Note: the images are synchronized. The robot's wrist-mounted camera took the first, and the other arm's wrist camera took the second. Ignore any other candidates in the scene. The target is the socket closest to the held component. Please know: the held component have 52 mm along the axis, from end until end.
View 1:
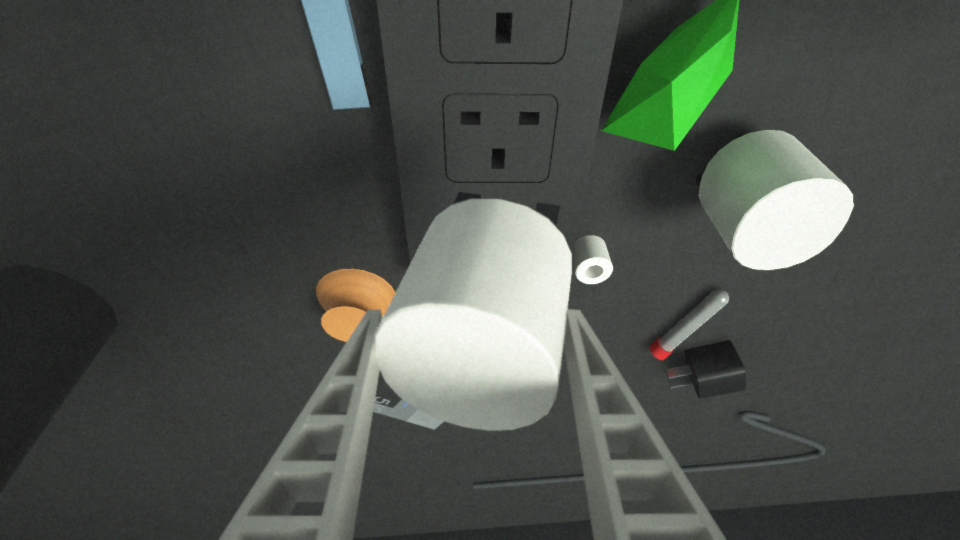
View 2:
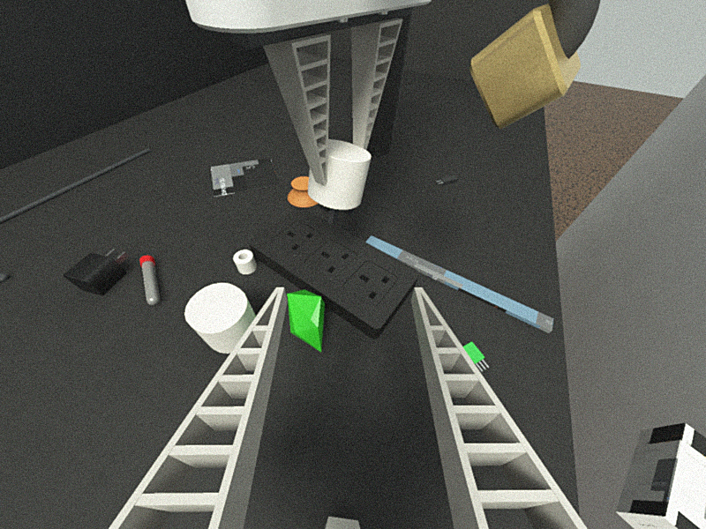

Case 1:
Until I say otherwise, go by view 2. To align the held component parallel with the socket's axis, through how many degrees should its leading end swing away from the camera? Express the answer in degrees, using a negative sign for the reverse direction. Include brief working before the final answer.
If it were straight, the held component would be seen about 51° from end-on
It's seen about 61° from end-on
Its rear end leans 61 - 51 = 10° away from the camera, so its leading end points towards the camera
Answer: 10
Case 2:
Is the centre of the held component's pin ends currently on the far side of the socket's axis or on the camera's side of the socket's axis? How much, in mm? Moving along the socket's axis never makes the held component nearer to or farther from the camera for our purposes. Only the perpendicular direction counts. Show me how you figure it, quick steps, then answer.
View 2: leading end at x=331, y=213, socket at x=331, y=258
View 1: leading end at x=506, y=230, socket at x=498, y=141
Let g be the gap along the axis, d the offset away from view 2's camera, and s the offset to the right in view 2
s ≈ 1.8 mm
In view 2 it looks 37.3 mm out along the axis: 0.66 g + 0.75 d = 37.3
In view 1 it looks 0.3 mm across the axis (right is positive): -0.83 d - 0.56 s = 0.3
Solving: g = 58.3 mm, d = -1.6 mm
Answer: 1.6 mm to the camera's side
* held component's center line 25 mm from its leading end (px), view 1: x=489, y=289
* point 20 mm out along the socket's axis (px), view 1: x=501, y=168
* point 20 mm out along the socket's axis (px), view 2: x=330, y=244
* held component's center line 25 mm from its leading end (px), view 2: x=336, y=185
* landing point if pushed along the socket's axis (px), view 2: x=333, y=259
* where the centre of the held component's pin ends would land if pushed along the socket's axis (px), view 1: x=499, y=135
